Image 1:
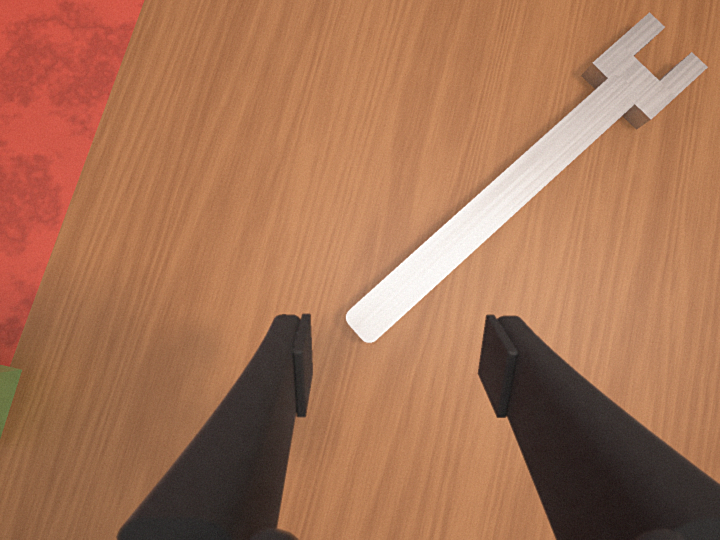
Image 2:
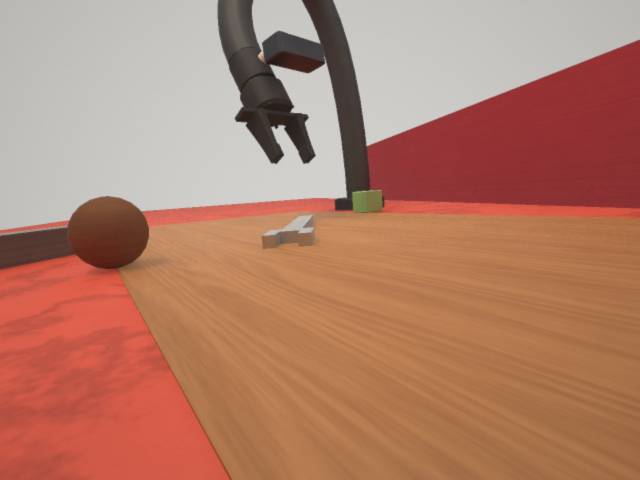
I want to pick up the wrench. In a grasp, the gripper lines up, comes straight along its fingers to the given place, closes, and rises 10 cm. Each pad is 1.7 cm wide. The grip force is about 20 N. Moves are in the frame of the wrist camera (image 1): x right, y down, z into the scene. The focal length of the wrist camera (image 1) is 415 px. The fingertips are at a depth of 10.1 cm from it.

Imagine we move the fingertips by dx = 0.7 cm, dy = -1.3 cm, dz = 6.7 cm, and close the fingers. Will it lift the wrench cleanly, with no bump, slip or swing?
No.

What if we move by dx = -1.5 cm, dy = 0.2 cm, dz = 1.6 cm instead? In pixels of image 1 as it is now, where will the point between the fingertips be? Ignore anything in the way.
(339, 342)

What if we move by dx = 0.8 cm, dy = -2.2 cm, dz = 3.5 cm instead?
(413, 256)

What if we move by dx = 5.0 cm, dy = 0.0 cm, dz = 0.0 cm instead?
(604, 344)

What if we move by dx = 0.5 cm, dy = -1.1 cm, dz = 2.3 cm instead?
(406, 293)

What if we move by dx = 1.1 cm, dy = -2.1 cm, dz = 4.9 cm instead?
(414, 260)

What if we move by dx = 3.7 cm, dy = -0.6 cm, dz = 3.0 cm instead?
(507, 309)

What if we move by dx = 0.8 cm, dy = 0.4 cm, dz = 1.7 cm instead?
(419, 348)
